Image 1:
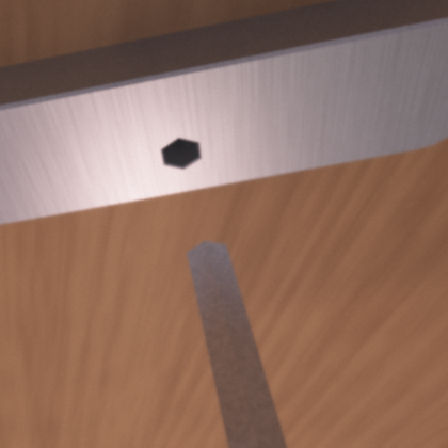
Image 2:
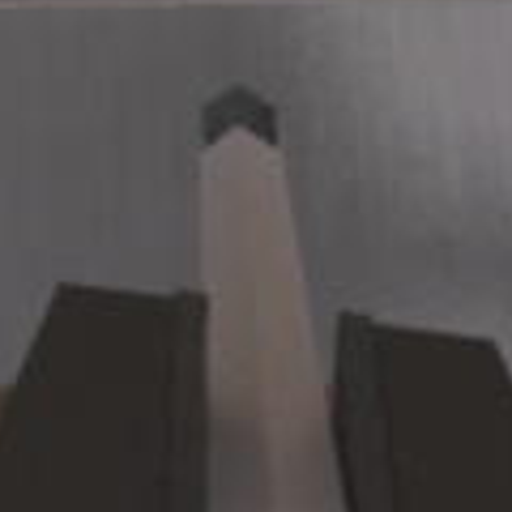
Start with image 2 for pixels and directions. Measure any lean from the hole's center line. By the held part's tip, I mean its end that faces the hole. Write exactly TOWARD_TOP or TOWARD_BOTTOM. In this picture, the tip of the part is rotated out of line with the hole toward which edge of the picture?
TOWARD_TOP
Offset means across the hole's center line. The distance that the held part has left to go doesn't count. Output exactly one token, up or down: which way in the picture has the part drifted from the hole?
up
